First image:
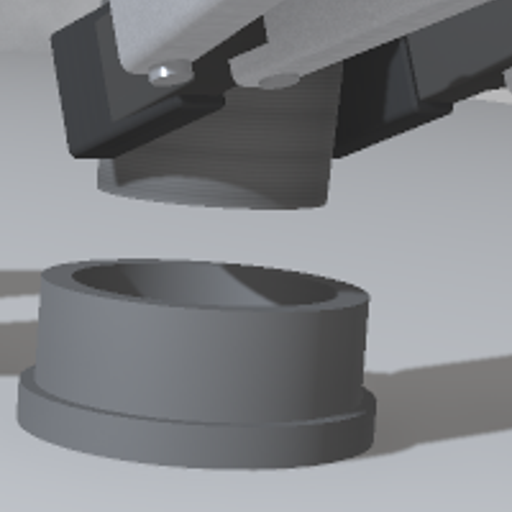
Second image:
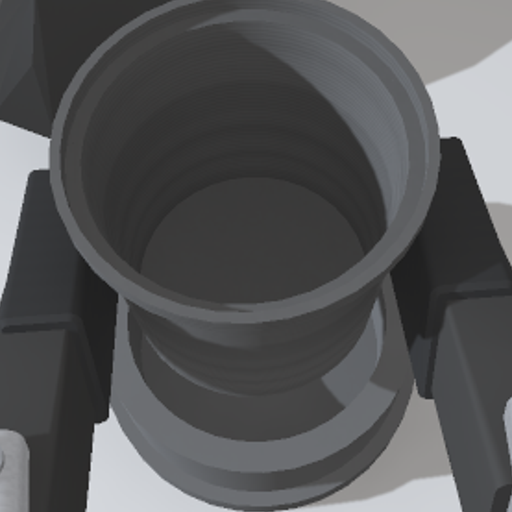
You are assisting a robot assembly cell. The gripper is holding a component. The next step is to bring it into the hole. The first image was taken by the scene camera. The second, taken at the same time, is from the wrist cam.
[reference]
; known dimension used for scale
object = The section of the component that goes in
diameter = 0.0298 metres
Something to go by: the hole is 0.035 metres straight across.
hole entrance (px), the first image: (205, 283)
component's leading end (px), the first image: (212, 194)
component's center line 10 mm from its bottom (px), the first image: (217, 118)
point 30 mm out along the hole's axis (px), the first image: (222, 53)
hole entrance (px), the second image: (255, 313)
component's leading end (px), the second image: (253, 279)
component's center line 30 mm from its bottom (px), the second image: (243, 150)
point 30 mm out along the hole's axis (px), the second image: (247, 209)
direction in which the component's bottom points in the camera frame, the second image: [0.05, 0.40, 0.91]
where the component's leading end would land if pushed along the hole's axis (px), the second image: (255, 313)
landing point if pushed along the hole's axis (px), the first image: (205, 283)
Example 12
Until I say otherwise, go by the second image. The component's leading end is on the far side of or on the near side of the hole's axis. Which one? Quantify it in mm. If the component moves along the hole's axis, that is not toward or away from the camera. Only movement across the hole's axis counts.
0.0 mm
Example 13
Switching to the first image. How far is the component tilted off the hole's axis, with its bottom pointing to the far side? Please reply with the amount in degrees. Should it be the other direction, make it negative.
0
